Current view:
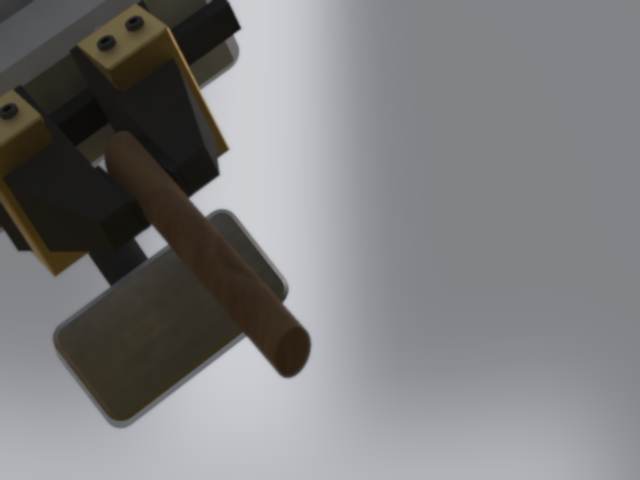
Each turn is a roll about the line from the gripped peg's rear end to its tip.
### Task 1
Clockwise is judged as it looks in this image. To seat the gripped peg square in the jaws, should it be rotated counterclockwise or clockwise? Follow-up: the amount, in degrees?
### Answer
16.6 degrees counterclockwise
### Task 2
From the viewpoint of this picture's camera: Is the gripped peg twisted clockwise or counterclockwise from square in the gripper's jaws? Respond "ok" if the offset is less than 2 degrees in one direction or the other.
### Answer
clockwise
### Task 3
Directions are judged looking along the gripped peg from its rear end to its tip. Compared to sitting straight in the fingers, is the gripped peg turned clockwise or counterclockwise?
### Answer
counterclockwise
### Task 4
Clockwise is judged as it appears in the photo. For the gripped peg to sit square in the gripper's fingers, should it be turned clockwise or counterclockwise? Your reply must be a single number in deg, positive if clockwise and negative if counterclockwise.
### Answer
-16.6
